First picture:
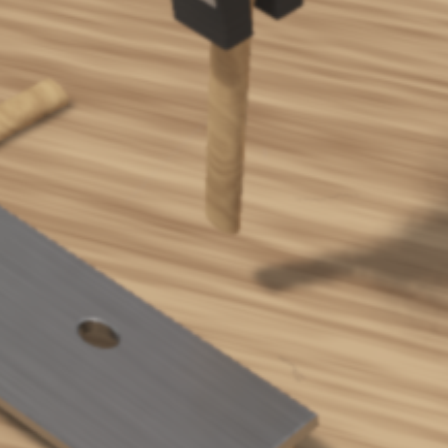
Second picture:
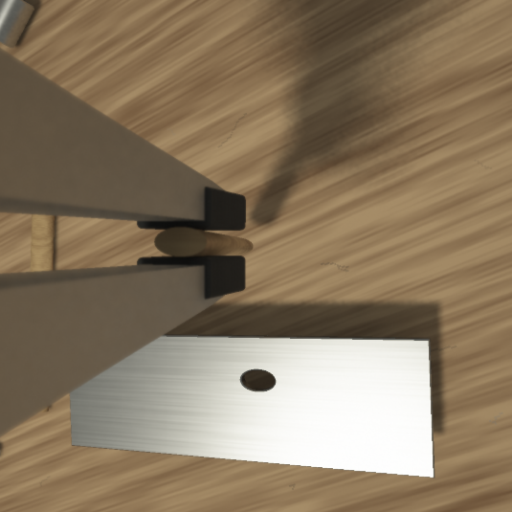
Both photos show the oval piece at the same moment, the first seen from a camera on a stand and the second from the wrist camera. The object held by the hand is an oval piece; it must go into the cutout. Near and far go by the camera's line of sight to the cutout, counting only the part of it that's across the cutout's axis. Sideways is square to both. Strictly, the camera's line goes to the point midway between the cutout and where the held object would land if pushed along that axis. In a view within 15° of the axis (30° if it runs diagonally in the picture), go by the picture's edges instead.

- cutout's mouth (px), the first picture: (97,333)
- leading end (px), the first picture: (222,219)
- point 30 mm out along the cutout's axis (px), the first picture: (72,217)
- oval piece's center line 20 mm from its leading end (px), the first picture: (225,151)
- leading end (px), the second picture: (237,246)
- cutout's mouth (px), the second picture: (257,380)
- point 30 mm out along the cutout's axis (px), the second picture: (226,403)
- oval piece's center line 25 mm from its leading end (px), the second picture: (225,245)
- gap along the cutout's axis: 1 mm
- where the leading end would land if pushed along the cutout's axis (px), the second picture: (238,246)
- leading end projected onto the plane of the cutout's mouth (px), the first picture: (222,223)
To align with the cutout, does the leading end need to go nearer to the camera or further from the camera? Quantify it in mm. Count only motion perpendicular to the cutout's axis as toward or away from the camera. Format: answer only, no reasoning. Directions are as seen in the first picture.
28 mm nearer
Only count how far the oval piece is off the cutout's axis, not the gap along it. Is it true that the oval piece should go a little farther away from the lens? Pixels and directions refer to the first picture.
No
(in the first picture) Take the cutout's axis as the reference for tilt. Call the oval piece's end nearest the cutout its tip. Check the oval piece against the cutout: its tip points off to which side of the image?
Left
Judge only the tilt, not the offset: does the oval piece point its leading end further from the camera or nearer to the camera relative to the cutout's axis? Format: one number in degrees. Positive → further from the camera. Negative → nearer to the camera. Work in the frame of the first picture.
8
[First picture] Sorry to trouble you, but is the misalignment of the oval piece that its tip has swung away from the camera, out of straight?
Yes
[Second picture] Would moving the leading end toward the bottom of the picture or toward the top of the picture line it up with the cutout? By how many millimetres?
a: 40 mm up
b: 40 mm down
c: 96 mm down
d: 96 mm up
b
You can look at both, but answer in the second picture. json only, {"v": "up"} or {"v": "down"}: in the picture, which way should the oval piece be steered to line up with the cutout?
{"v": "down"}
